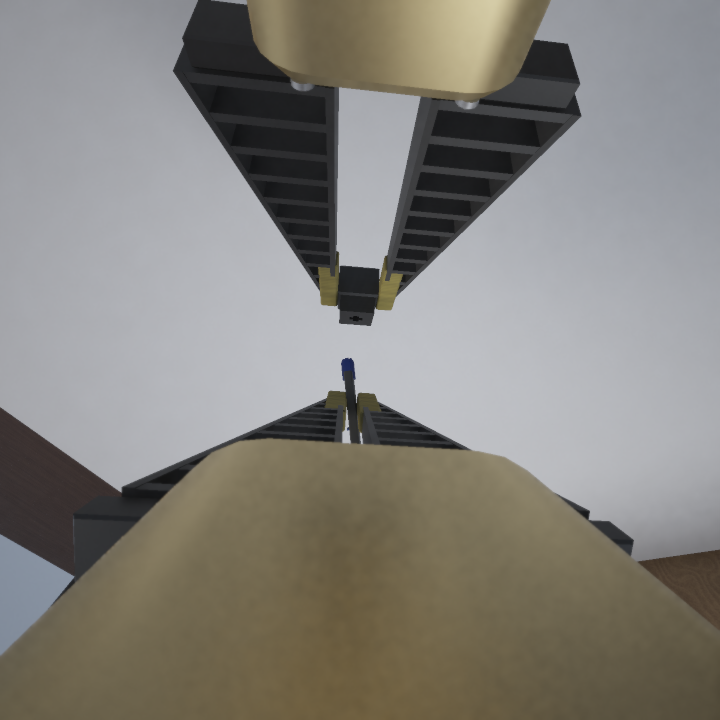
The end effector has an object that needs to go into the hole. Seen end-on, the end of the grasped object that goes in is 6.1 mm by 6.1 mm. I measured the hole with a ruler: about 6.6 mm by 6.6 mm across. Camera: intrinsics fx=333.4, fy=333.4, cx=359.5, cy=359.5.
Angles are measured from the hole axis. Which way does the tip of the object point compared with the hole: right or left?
Left
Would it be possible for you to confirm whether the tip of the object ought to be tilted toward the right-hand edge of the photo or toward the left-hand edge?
It ought to be tilted toward the right-hand edge.
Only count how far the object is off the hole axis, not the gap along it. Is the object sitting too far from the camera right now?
No
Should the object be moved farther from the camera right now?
Yes
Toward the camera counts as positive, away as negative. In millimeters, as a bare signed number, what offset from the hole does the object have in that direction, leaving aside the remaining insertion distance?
3.0
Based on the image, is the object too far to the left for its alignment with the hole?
Yes
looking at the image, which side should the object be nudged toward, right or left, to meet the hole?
right
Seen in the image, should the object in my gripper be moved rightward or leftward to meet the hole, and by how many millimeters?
Rightward, 3.0 mm
